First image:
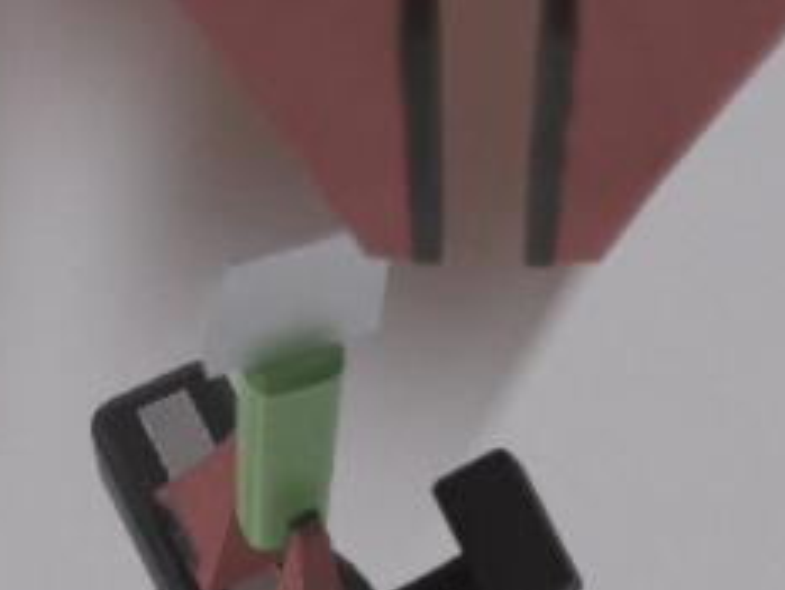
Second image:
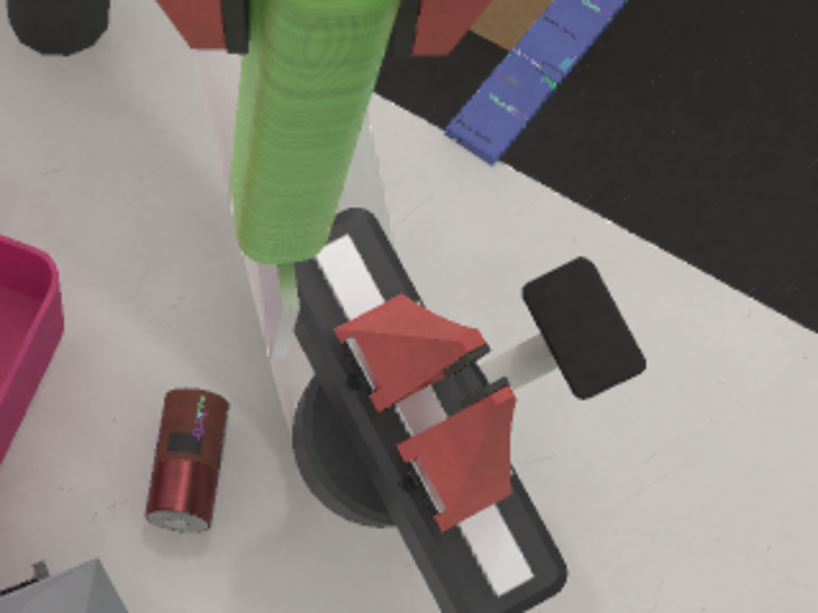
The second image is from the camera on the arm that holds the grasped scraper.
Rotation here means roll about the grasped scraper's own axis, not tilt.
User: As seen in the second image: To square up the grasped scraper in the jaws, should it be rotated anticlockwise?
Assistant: No
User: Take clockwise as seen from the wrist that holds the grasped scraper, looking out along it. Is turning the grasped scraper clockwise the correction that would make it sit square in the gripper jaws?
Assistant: Yes
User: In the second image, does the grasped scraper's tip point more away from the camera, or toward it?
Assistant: Away
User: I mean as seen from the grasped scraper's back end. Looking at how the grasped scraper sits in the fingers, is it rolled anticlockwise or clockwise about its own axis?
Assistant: Anticlockwise
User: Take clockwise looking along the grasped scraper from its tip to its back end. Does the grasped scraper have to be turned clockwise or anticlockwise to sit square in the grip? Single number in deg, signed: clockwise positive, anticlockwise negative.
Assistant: -9.0
